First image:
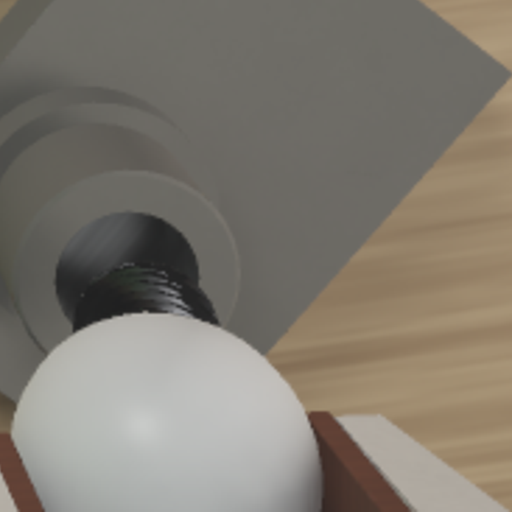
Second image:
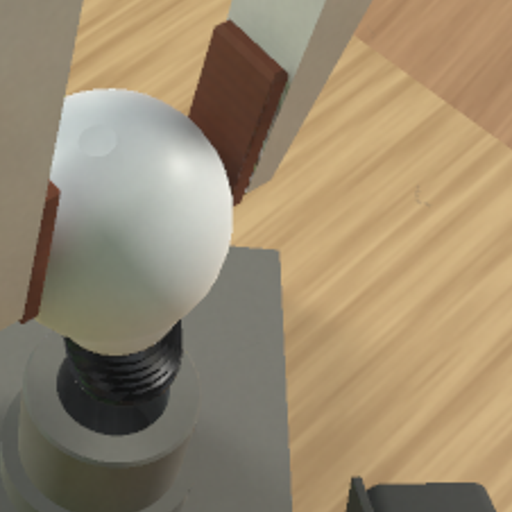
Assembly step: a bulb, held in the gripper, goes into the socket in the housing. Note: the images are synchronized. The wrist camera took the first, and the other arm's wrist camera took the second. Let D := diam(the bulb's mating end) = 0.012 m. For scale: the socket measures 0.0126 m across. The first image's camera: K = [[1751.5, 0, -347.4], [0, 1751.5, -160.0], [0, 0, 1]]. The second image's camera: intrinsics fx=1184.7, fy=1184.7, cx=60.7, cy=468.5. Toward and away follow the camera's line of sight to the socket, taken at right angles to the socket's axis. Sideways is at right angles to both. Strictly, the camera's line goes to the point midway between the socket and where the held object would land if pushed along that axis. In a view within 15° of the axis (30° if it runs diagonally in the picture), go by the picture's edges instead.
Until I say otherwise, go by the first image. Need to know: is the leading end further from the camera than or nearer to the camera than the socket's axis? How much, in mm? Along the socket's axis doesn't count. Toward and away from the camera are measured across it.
further, 0.8 mm

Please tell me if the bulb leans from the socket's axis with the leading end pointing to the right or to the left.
right

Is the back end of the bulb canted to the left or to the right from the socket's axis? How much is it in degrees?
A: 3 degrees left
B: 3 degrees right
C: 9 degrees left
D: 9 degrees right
C

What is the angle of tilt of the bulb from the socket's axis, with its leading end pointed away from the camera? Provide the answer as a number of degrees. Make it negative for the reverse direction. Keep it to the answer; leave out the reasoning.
8

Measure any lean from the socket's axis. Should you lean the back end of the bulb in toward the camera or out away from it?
away

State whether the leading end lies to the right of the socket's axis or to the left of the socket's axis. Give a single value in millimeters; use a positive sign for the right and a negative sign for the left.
-0.7

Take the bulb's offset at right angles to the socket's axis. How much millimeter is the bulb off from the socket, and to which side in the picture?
0.7 mm to the left
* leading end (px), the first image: (145, 326)
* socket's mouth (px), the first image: (127, 279)
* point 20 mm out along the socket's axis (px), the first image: (190, 387)
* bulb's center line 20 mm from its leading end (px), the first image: (158, 434)
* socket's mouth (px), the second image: (113, 385)
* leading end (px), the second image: (125, 358)
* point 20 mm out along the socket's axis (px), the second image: (137, 275)
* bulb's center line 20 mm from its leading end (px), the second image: (112, 252)
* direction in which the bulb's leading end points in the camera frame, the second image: [0.11, 0.38, 0.92]
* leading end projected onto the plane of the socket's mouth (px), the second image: (117, 393)
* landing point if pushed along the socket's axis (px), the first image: (124, 291)

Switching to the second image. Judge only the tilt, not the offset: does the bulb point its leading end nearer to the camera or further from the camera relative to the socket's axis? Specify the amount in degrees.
further, 7 degrees
